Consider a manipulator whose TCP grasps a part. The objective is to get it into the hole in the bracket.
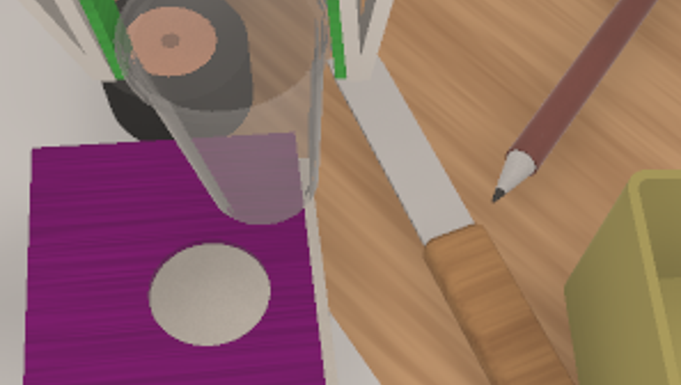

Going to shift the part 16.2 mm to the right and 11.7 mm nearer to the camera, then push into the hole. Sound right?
No. That move goes the wrong way. Tilt the part's upper end 5° to the right, pivoting on its lower end. Move the part 16.2 mm to the left and 11.7 mm nearer to the camera. Then guide it straight in.
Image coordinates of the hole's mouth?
(209, 290)
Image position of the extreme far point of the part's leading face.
(255, 135)
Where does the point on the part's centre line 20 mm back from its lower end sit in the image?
(247, 116)
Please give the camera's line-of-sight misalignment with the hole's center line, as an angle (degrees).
28
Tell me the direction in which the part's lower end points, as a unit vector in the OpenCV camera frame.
[0.00, 0.40, 0.92]
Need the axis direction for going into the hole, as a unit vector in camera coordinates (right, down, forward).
[-0.10, 0.40, 0.91]
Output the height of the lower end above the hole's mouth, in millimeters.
24.7
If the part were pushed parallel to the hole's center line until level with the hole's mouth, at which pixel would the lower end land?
(270, 237)
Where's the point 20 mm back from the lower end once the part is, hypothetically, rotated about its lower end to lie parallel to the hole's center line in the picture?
(257, 116)
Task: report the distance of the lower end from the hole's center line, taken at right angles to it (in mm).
20.0
